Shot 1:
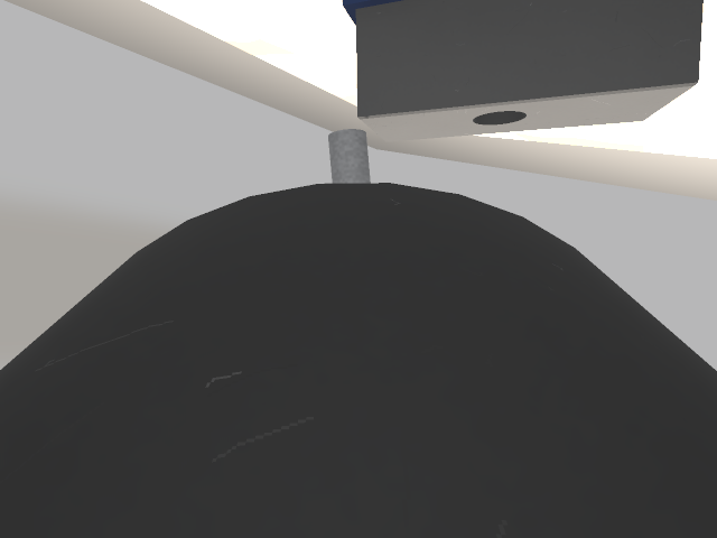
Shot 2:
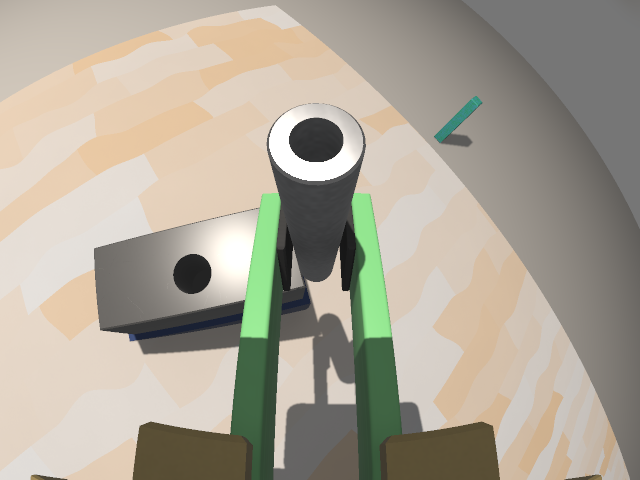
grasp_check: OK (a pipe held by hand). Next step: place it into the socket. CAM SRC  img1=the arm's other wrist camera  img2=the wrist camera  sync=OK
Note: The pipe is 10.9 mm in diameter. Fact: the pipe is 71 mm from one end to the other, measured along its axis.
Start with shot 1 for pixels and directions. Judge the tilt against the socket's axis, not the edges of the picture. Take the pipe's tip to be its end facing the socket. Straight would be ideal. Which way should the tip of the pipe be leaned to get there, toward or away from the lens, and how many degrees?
Toward the lens, 2°
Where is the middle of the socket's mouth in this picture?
[499, 118]
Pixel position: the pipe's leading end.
[347, 135]
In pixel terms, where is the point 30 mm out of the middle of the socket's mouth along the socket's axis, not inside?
[497, 229]
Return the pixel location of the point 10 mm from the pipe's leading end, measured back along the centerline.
[350, 170]
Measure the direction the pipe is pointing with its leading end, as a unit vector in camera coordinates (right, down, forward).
[-0.09, -1.00, -0.04]
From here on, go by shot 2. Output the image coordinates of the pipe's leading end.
[316, 265]
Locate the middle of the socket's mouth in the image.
[192, 273]
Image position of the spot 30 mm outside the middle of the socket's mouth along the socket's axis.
[157, 247]
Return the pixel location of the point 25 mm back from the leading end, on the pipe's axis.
[316, 246]
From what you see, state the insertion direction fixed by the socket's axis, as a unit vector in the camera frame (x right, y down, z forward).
[-0.07, 0.34, 0.94]
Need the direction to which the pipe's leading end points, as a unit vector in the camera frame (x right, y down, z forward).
[0.00, 0.29, 0.96]
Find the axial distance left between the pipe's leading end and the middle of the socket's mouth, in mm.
2.6 mm
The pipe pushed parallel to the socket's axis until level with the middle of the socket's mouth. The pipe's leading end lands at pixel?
[315, 267]
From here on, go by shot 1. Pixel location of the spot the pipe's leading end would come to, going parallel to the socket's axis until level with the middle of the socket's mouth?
[347, 125]
